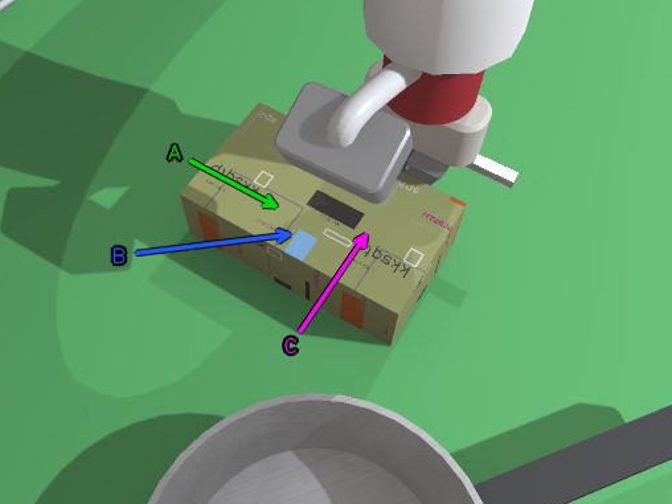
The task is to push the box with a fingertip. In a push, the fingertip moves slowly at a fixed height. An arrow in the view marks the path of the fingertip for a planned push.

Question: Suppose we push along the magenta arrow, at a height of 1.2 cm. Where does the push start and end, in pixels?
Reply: From [300, 331] to [365, 235]

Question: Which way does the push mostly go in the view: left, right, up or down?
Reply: up

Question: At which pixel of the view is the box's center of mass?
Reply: [322, 219]

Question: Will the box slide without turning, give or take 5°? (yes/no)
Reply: no
